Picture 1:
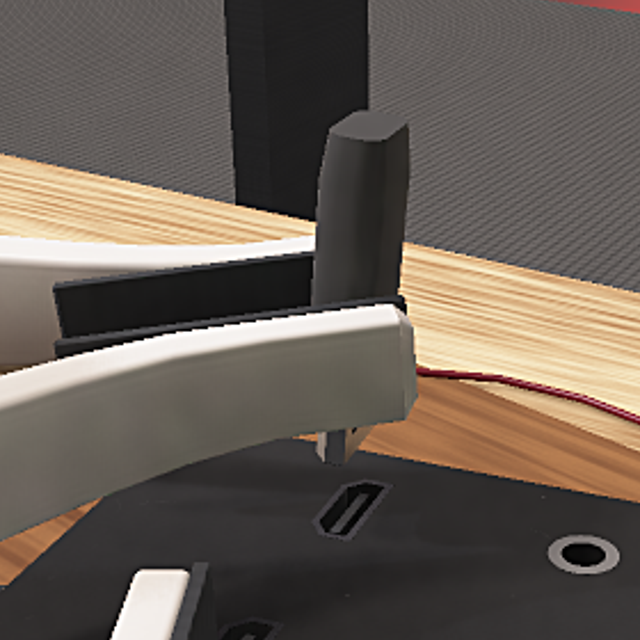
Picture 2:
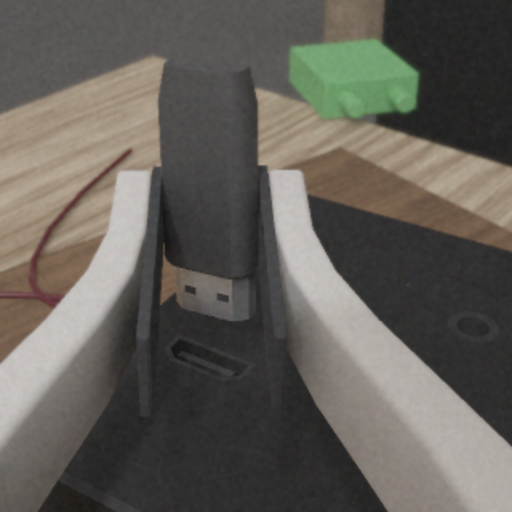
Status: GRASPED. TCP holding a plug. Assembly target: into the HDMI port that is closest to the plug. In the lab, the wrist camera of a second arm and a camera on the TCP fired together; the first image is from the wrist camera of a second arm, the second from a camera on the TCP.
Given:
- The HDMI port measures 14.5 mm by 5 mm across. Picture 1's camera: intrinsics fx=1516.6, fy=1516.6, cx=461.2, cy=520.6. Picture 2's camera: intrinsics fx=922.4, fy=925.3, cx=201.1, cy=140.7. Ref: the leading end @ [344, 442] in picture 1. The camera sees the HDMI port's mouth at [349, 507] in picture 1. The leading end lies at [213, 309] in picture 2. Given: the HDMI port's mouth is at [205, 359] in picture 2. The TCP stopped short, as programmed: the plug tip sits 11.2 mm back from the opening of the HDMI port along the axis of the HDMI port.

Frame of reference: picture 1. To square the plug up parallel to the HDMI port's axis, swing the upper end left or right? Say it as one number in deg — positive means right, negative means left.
-5
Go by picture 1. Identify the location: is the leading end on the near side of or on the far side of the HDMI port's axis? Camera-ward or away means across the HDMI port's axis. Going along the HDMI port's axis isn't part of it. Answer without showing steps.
near side
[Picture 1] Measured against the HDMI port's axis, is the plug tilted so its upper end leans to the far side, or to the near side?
far side
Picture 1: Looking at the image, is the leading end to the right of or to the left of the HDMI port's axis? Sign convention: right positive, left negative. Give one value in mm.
-0.5
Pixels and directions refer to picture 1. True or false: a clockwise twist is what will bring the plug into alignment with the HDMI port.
True
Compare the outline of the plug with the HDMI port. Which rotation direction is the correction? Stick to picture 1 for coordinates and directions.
Clockwise
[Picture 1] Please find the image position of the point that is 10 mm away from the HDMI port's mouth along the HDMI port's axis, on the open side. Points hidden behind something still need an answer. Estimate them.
[348, 445]
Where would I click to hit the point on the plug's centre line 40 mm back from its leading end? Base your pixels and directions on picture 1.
[367, 151]
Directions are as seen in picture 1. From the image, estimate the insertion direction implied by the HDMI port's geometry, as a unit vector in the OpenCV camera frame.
[-0.02, 0.85, 0.52]
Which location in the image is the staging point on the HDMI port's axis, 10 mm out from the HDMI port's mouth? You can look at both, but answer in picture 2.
[205, 313]
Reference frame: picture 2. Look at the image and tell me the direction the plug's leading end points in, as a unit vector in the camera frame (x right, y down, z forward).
[0.03, 0.94, 0.34]
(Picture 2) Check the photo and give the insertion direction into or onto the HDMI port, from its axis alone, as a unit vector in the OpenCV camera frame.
[0.02, 0.90, 0.43]
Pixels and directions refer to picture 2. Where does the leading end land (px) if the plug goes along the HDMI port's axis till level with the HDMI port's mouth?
[213, 362]
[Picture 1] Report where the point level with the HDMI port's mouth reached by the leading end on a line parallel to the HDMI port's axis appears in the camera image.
[346, 513]
